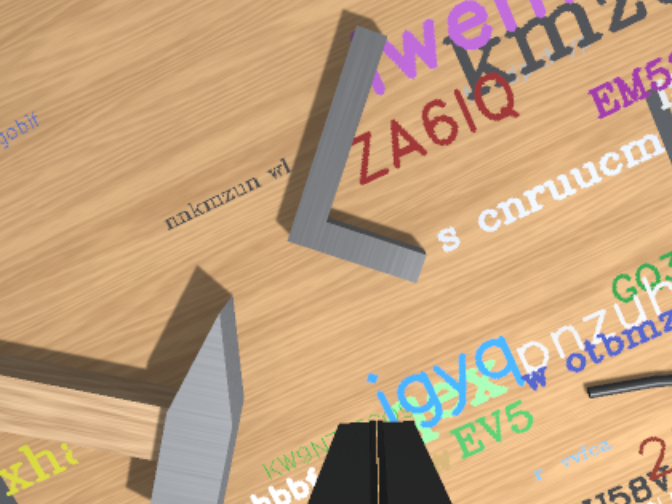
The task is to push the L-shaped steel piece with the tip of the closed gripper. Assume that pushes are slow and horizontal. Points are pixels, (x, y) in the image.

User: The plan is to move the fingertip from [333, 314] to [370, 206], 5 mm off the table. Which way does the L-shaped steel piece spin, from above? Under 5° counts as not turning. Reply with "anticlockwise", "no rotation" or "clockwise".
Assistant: anticlockwise
